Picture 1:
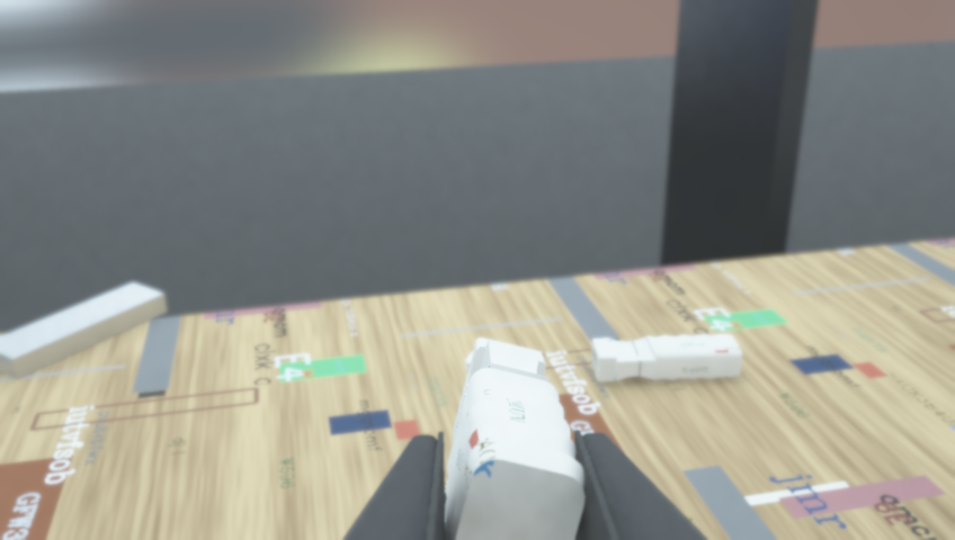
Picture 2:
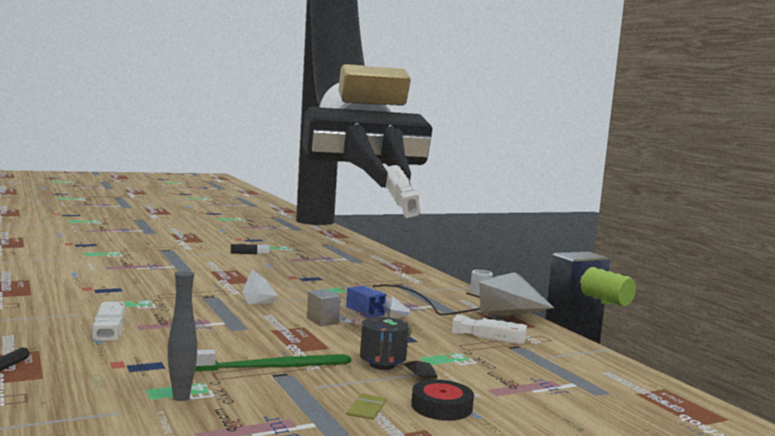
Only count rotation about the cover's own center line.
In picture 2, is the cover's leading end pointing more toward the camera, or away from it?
toward
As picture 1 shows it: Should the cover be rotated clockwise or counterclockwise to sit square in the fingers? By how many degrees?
14.8° counterclockwise
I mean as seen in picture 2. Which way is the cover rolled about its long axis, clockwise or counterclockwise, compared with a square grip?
counterclockwise
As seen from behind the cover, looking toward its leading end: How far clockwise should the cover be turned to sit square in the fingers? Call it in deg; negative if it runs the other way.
-14.8
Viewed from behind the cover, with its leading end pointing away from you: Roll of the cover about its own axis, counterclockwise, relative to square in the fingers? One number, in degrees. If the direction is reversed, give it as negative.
-14.8
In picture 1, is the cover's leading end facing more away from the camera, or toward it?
away
